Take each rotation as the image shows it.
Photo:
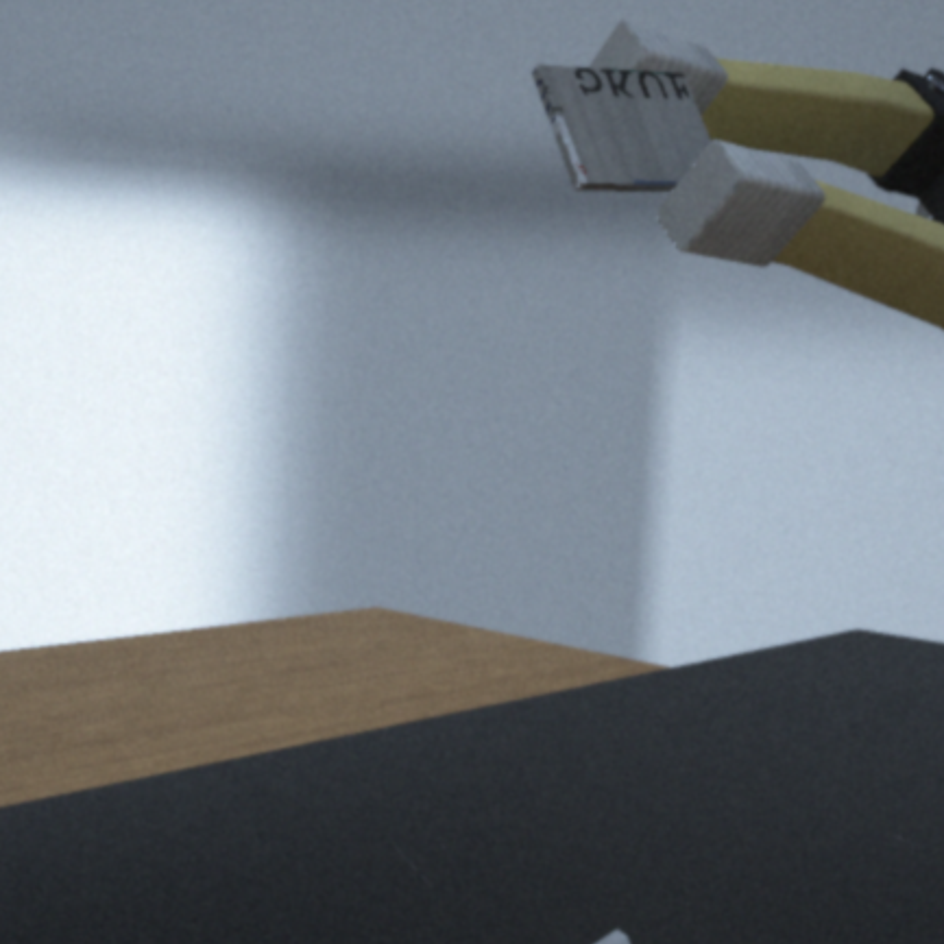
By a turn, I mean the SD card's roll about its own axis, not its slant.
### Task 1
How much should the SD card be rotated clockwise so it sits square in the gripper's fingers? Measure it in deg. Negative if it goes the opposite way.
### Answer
-15
